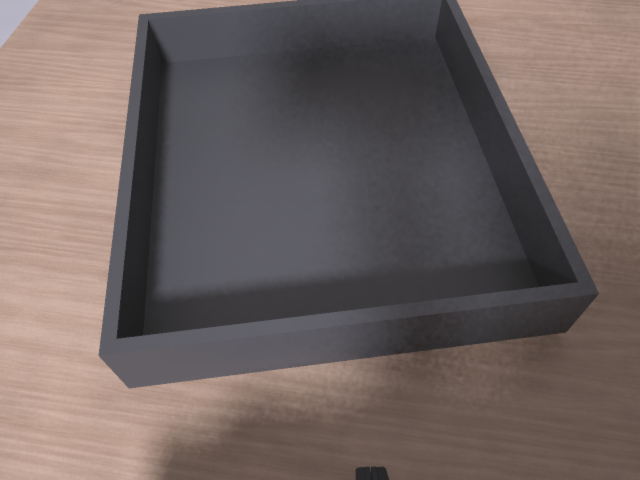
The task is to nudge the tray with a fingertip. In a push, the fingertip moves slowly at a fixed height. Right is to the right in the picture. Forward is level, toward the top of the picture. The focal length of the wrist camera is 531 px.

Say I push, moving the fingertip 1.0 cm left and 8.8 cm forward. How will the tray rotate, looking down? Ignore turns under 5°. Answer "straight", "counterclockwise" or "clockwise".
straight
